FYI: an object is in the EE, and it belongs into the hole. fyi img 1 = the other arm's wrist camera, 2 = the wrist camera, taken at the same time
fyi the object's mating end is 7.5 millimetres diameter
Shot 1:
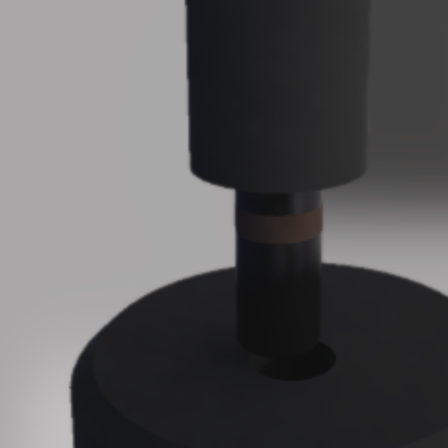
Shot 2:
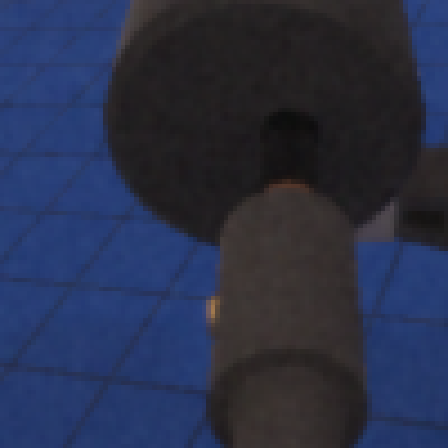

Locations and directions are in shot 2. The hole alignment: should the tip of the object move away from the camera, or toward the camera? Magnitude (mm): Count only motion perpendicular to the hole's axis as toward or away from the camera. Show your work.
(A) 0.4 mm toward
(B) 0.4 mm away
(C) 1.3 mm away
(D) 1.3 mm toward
Shot 2: tip at (288, 152), hole at (290, 135)
Shot 1: tip at (278, 337), hole at (292, 357)
Let g be the gap along the axis, d the offset away from shot 2's camera, and s the offset to the right in shot 2
s ≈ -0.3 mm
In shot 2 it looks 2.1 mm out along the axis: 0.58 g + 0.81 d = 2.1
In shot 1 it looks 1.7 mm out along the axis: 0.87 g + 0.02 d - 0.49 s = 1.7
Solving: g = 1.8 mm, d = 1.3 mm
Answer: D

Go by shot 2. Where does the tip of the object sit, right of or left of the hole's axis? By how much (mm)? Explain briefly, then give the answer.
Tip at (288, 152), hole at (290, 135)
Gap along the axis ≈ 1.8 mm
Pushed straight in, it lands at (288, 144)
Its miss has a component of 2.1 px left
Scale that way ≈ 8.02 px/mm
Offset = 2.1 / 8.02 = 0.3 mm
Answer: left, 0.3 mm
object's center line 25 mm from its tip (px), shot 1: (279, 60)
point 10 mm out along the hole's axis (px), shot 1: (293, 253)
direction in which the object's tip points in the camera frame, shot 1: [-0.02, 0.97, 0.25]
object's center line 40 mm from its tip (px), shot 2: (288, 432)
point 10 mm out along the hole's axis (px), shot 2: (290, 187)
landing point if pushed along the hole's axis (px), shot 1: (278, 356)

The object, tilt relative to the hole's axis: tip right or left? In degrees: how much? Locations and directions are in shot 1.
0 degrees
